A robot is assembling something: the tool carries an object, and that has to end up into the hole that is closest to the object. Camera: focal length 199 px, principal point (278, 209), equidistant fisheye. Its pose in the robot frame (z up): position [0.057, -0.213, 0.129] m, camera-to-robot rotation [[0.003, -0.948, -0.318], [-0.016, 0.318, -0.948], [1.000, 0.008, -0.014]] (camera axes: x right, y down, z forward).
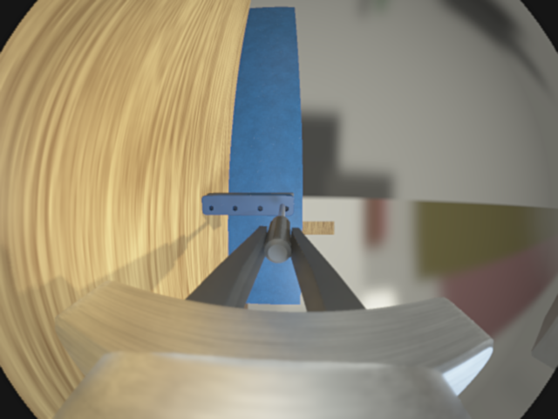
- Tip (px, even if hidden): (282, 206)
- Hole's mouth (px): (285, 208)
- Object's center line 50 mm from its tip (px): (281, 215)
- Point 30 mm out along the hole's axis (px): (286, 212)
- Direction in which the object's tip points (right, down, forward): [0.04, -0.23, 0.97]

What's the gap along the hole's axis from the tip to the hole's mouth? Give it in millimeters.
Unclear from nearly end-on: probably 3 to 34 mm. A side view would settle it.
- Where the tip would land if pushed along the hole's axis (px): (282, 204)

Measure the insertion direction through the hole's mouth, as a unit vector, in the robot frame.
[-0.15, -0.99, 0.00]

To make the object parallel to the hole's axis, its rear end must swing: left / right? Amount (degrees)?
Right, 1°

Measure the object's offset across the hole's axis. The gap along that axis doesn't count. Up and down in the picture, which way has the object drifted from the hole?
Up

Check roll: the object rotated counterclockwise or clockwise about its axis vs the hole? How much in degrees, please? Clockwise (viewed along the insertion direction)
Can't tell exactly from this view: probably between 10° clockwise and 35° counterclockwise. A closer look or another angle would help.

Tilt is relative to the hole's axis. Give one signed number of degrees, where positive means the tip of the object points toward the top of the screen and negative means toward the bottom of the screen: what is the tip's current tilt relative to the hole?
4

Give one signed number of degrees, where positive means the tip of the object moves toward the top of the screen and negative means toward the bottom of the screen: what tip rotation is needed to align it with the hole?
-4

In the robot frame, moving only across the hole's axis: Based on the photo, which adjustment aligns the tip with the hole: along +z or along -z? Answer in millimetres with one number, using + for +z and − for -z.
5.3

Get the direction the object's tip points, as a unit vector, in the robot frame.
[-0.09, -1.00, 0.02]

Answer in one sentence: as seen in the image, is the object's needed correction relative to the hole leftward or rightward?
Its needed correction is rightward.

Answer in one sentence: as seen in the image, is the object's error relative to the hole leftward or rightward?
Its error is leftward.

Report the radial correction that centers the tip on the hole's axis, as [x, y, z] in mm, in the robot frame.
[-6.2, 0.9, 5.3]
